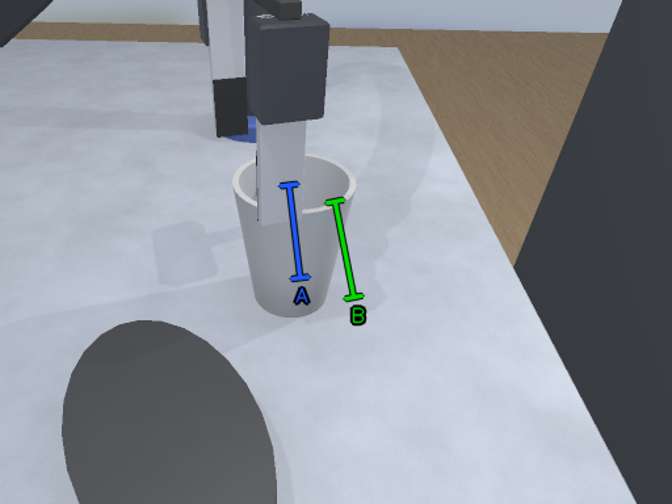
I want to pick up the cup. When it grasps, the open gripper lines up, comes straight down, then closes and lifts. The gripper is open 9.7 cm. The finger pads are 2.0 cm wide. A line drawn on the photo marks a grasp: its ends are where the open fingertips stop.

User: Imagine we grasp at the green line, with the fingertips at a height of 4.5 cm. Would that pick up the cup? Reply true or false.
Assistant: false
